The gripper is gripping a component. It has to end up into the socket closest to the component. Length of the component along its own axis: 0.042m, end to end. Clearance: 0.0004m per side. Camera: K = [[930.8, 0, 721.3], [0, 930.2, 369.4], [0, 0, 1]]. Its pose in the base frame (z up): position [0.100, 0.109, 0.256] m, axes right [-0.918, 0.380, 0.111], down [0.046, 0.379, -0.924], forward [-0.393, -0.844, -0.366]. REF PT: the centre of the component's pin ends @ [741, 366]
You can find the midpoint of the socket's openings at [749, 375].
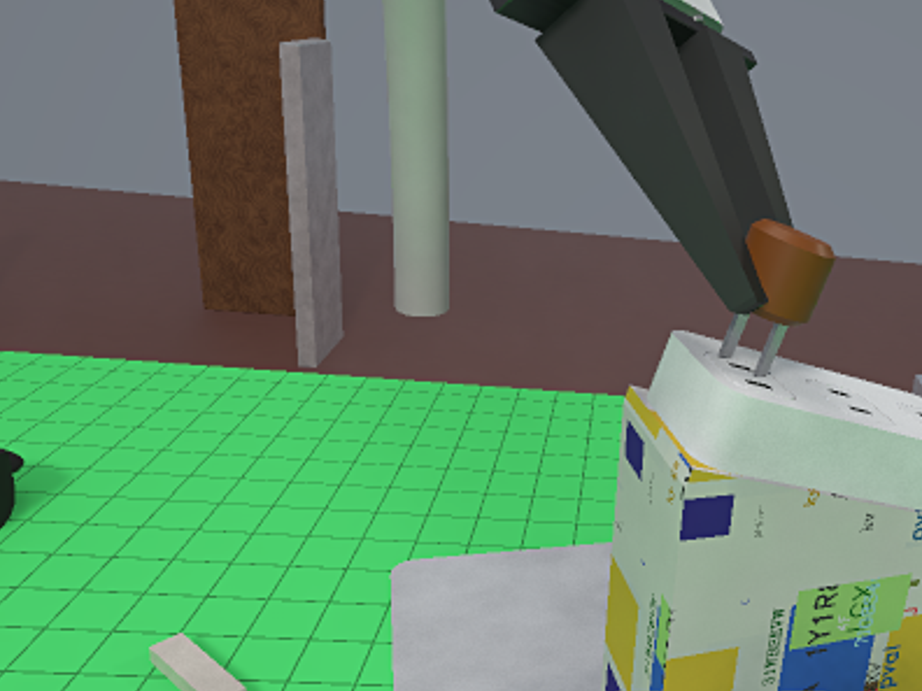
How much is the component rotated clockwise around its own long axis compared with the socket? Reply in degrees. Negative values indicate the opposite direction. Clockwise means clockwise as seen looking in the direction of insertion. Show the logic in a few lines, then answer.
Across its tip, its midline runs from [722, 356] to [761, 377]
Matched to the socket, that would run from [732, 357] to [751, 376]
So it's rolled about 34° anticlockwise
Answer: -34
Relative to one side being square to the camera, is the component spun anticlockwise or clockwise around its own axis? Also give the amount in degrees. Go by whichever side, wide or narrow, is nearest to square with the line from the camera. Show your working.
Across its tip, its midline runs from [722, 356] to [761, 377]
Square to the camera, that would run from [719, 357] to [764, 376]
So it's rolled about 25° clockwise
Answer: clockwise, 25°
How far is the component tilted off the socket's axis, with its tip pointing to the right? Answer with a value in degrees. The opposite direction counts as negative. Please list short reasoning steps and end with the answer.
Tip at [741, 366]
30 mm back along its center line: [781, 270]
If it were straight, that would be at [781, 270]
The difference has a component of 0.0 px to the right
At about 3.55 px/mm, that's 0.0 / 3.55 = 0.0 mm
Its rear end leans asin(0.0 / 30) = 0° that way
Answer: 0
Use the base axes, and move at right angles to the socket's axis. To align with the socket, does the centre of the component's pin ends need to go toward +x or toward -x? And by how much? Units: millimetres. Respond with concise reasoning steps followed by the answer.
Move to the right ≈ 3.1 mm, along [-0.82, 0.52, -0.24]
Move away from the viewer ≈ -5.9 mm, along [-0.50, -0.86, -0.15]
x: 3.1 × -0.82 + -5.9 × -0.5 = 0.4 mm
Answer: +x, 0.4 mm
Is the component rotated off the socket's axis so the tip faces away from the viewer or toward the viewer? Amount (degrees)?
0°
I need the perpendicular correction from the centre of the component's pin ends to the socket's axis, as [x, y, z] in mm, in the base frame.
[0.4, 6.6, 0.1]
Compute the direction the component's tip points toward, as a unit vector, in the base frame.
[0.29, 0.00, -0.96]
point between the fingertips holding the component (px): [776, 310]
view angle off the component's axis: 77°
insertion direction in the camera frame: [-0.37, 0.90, 0.24]
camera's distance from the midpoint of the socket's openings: 26.4 cm
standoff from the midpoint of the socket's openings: 0.1 mm
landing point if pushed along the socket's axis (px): [741, 367]
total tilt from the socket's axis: 0°
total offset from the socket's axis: 6.6 mm
